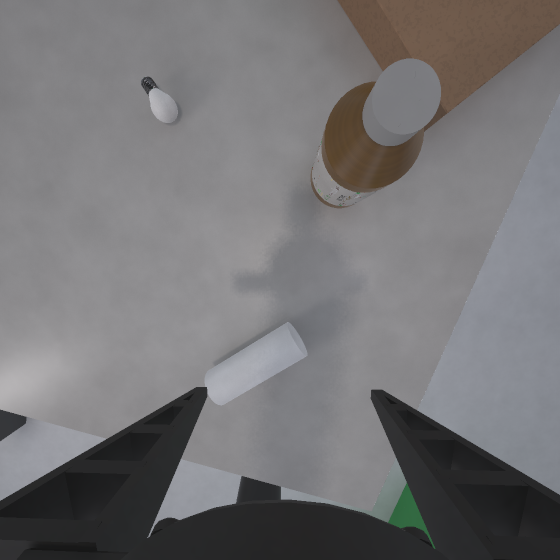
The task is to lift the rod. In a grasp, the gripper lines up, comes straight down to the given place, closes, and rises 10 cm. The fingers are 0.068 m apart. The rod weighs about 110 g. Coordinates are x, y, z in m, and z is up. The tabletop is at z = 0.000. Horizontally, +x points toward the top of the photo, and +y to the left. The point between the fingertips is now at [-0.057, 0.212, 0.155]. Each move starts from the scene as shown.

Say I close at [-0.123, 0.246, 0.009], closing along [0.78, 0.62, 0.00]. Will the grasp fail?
No

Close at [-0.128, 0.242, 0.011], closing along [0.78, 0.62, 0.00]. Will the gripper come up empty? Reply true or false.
false

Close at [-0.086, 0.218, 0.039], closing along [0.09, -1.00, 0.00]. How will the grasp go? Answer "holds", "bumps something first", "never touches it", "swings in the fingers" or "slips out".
never touches it

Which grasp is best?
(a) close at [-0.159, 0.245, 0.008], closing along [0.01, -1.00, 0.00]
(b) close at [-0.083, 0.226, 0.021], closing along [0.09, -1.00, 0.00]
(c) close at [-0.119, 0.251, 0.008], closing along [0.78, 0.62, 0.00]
(c)

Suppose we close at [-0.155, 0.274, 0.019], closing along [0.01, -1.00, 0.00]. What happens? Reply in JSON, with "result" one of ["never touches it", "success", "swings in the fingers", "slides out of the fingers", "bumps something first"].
{"result": "slides out of the fingers"}

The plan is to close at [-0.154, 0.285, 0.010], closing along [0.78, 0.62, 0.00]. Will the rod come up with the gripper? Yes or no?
Yes

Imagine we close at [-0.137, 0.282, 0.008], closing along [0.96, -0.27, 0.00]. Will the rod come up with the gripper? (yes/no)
no

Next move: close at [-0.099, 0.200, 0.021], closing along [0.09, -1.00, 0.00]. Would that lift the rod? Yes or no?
No

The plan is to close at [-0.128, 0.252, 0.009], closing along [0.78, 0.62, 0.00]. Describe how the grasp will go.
It's held firmly, and lifts cleanly.
